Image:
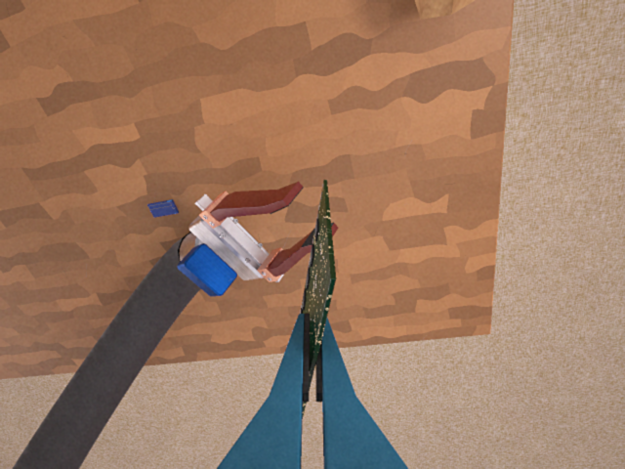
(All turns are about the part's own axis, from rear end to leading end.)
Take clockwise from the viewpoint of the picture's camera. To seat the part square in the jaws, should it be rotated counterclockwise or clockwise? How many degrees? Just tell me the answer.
Counterclockwise, 8 degrees
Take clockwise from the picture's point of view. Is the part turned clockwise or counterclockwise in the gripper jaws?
Clockwise
